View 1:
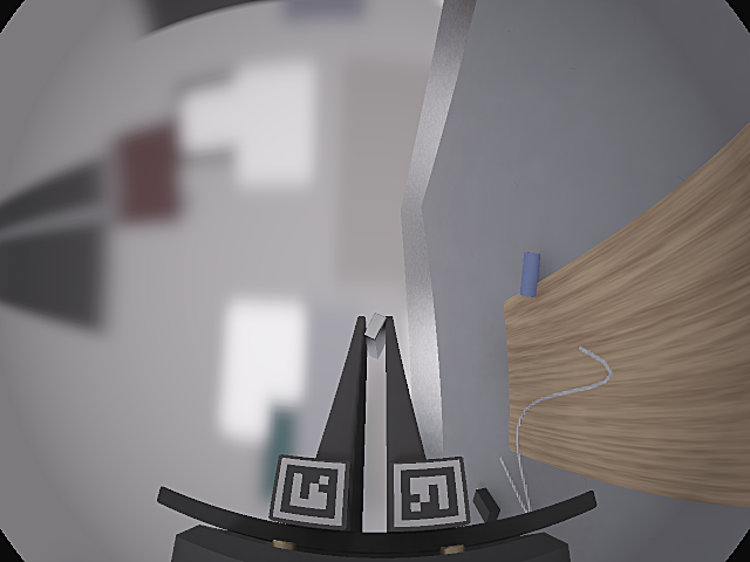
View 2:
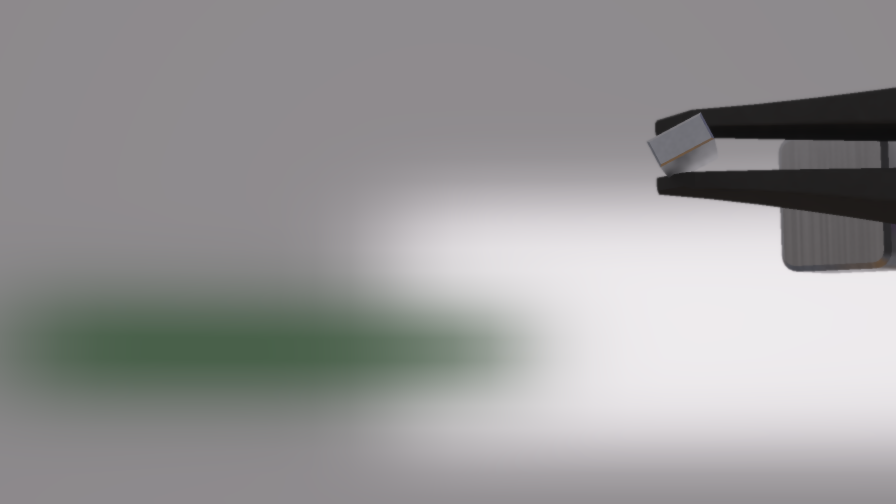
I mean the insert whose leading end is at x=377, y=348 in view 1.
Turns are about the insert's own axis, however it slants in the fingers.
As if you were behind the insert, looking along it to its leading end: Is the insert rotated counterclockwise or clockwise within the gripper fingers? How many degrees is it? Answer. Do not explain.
26° clockwise
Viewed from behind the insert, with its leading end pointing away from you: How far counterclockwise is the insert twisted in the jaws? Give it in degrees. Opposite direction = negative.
-26
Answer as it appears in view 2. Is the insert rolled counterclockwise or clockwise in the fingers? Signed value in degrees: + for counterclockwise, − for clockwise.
26
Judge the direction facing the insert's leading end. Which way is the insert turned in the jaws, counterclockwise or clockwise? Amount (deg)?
26° counterclockwise
